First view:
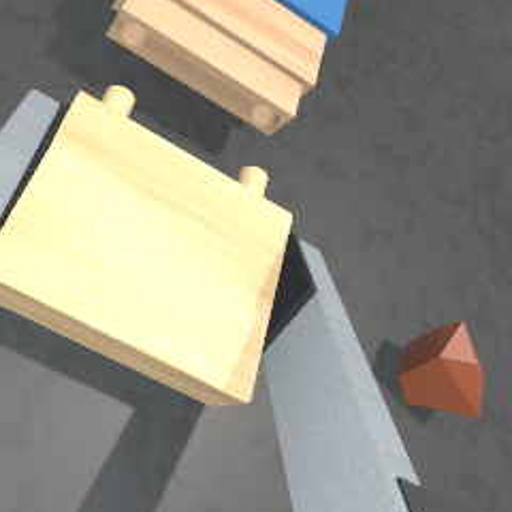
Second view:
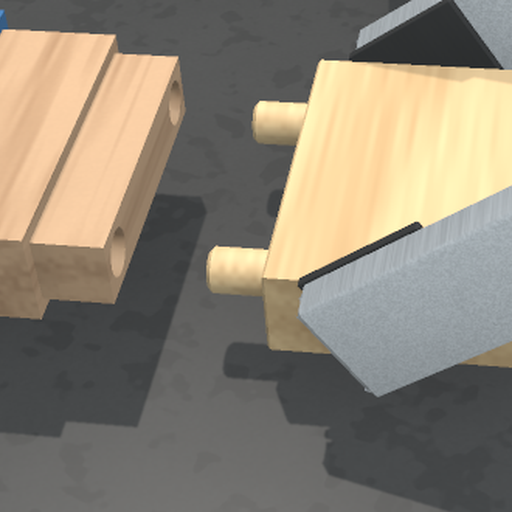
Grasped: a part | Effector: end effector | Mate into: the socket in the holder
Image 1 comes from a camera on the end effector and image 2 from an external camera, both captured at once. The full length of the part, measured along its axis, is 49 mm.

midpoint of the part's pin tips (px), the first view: [189, 134]
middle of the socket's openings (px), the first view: [200, 76]
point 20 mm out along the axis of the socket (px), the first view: [173, 144]
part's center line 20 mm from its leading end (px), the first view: [161, 208]
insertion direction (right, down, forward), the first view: [0.31, -0.76, 0.57]
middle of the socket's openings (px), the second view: [148, 173]
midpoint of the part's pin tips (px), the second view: [234, 191]
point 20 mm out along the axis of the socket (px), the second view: [284, 181]
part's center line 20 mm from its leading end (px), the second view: [367, 199]
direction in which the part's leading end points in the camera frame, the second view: [-0.99, -0.08, 0.10]
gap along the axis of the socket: 11 mm
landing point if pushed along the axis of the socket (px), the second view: [159, 186]
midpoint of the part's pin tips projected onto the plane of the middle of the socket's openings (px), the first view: [204, 98]

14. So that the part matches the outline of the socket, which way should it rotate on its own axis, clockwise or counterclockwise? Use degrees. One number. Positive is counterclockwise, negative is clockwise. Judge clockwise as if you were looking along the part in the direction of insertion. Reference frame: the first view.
0

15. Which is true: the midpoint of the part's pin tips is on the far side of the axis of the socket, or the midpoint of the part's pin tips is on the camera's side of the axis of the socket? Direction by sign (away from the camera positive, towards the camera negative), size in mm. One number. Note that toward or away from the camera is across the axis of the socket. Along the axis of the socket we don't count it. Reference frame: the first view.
7

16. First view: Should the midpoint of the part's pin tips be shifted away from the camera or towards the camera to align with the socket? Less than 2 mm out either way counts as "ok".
towards
